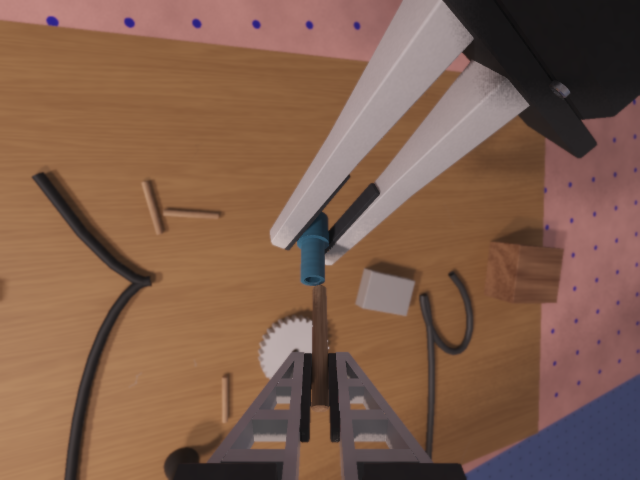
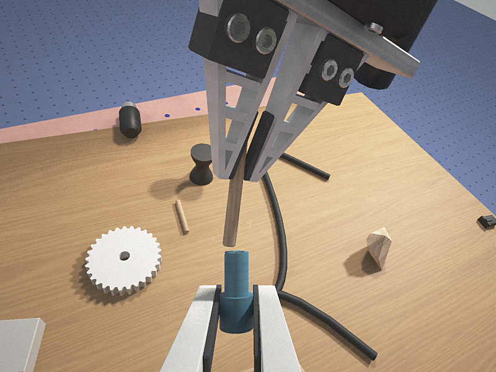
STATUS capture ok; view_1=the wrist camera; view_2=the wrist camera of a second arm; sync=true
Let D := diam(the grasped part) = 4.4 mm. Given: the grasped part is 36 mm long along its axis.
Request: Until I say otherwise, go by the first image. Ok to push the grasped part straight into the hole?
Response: Not yet. Tilt the grasped part's tail end 10.7 degrees farther from the camera, pivoting on its tip. Shift the grasped part 2.2 mm left and 1.2 mm closer to the camera. Then guide it straight in.
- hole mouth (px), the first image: (312, 280)
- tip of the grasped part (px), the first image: (319, 288)
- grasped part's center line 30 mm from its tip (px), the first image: (320, 386)
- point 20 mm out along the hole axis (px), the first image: (312, 344)
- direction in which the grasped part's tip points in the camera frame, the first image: [0.00, -0.73, 0.69]
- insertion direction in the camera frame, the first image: [-0.01, -0.84, 0.54]
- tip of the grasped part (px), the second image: (228, 245)
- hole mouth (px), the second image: (236, 251)
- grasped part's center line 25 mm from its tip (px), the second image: (237, 169)
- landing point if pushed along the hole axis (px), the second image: (228, 251)
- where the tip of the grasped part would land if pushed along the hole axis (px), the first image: (319, 282)
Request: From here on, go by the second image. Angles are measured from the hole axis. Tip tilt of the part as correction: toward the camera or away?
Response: As correction, the tip should be tilted 8.7° toward the camera.
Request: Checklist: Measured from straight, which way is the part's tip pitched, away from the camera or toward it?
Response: The tip is pitched 8.7° away from the camera.
